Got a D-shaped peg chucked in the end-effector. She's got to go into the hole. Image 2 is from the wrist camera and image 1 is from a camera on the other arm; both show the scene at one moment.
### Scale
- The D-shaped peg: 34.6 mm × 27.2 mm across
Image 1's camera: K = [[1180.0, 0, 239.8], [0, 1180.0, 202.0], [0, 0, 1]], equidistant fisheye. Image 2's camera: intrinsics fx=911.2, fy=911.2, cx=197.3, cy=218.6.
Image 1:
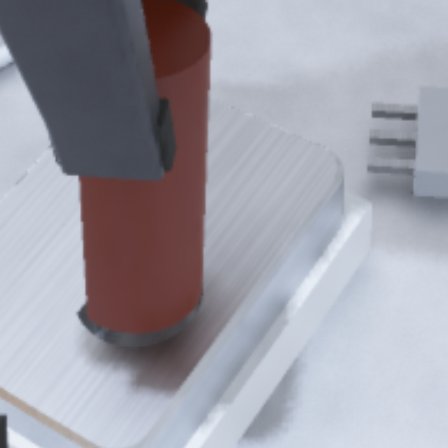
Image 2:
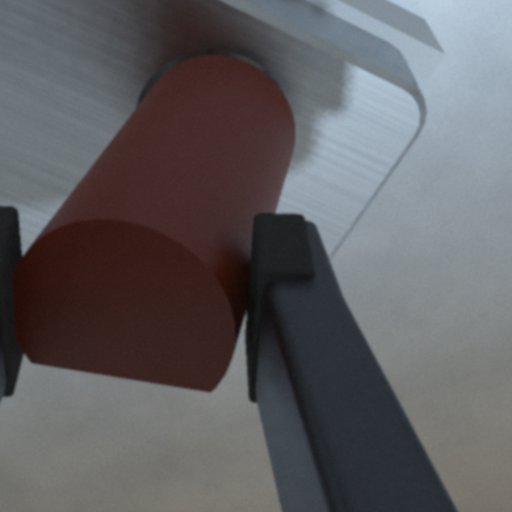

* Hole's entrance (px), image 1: x=138, y=290
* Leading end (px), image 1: x=136, y=284
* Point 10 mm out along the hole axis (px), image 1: x=132, y=269
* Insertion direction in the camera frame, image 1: [0.07, 0.61, 0.79]
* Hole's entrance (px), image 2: x=211, y=122
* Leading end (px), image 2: x=217, y=131
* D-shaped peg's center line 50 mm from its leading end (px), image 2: x=163, y=236
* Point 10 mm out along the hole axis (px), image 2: x=212, y=143
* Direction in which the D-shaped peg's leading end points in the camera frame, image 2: [0.20, -0.45, 0.87]
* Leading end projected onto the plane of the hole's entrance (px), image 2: x=217, y=121
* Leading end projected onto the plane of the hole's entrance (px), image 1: x=138, y=294
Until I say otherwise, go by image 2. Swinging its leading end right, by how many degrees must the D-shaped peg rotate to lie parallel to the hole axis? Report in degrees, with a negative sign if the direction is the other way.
-11.5
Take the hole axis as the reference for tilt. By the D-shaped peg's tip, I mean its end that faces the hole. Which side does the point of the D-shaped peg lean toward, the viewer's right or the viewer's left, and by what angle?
The viewer's right, 11.5°
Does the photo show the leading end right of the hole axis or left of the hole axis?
Right
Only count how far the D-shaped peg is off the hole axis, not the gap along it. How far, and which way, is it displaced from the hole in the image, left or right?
1.3 mm right
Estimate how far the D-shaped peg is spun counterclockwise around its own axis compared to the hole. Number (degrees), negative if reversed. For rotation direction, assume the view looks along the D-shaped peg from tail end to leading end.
24.8
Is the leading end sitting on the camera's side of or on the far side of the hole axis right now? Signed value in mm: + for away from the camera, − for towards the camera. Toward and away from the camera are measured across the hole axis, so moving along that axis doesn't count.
-0.4
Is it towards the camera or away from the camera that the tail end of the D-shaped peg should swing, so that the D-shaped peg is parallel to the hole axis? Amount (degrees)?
Away, 5.7°
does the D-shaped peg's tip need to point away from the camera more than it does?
no
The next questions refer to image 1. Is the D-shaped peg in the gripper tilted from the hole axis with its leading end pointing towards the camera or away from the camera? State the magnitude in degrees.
Towards, 9.2°
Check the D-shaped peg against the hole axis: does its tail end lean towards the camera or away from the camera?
Away
